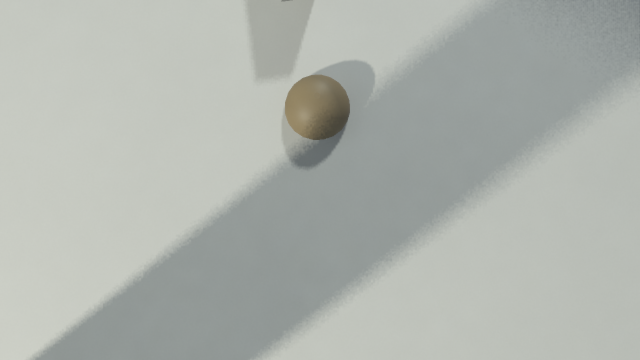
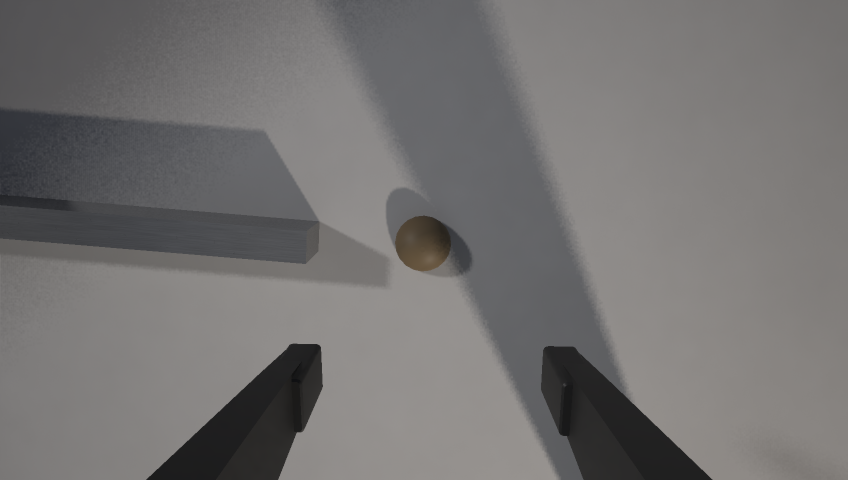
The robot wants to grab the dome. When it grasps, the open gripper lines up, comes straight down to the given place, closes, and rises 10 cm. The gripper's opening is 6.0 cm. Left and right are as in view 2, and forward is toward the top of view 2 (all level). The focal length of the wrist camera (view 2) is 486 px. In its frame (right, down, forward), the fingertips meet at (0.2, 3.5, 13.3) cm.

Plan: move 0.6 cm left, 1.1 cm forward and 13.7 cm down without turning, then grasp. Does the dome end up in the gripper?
No.

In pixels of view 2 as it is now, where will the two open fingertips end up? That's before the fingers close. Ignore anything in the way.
(366, 232) and (476, 232)

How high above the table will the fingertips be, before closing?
1.0 cm

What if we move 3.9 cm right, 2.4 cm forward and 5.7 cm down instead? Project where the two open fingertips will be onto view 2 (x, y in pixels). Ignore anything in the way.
(455, 238) and (615, 239)

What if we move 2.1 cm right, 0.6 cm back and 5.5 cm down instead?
(407, 315) and (563, 316)
